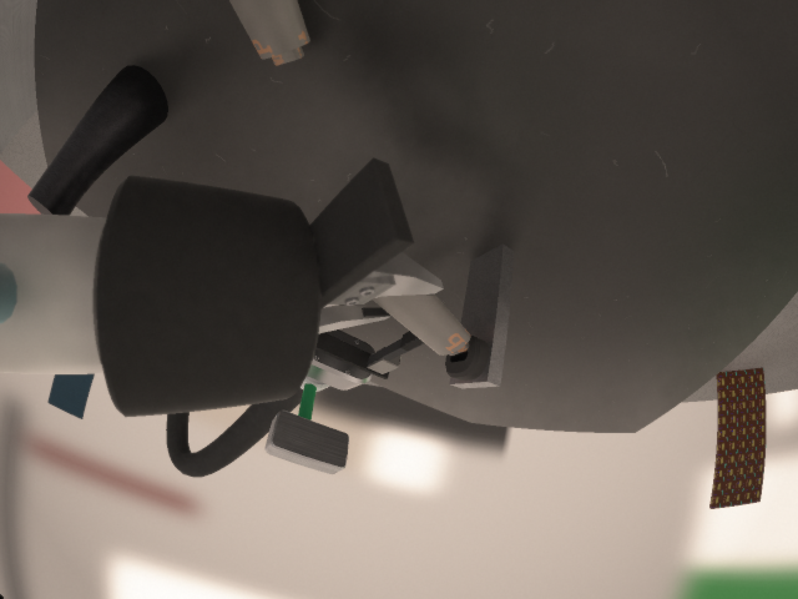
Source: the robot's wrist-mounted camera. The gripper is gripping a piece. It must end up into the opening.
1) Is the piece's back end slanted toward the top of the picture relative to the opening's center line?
yes

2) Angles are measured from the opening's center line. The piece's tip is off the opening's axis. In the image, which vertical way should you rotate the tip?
Up

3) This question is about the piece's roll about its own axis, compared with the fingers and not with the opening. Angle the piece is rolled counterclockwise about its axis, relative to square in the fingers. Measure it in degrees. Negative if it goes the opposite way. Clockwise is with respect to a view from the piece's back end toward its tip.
0

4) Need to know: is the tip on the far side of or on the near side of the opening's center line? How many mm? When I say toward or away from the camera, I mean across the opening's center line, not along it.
0.9 mm to the near side

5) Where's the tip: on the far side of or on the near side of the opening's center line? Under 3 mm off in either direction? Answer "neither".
neither

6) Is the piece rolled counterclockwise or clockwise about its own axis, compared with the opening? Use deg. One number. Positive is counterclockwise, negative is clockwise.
+14

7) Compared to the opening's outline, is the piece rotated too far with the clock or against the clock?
against

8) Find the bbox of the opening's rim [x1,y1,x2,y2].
[450, 350, 467, 361]

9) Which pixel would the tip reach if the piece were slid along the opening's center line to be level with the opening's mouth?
(461, 350)

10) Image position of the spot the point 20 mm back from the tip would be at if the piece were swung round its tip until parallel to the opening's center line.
(430, 338)

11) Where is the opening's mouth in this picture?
(458, 356)
